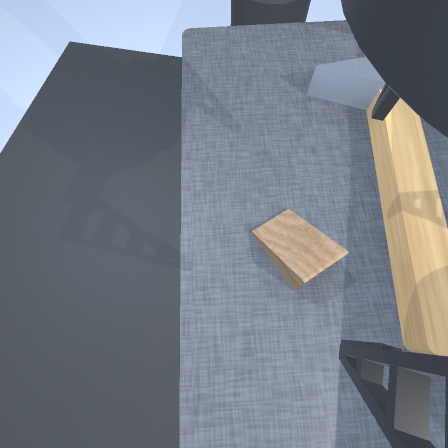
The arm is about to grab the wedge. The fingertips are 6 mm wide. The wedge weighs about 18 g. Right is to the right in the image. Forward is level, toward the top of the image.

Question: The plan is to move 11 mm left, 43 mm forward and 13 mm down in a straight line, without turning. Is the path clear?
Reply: Yes
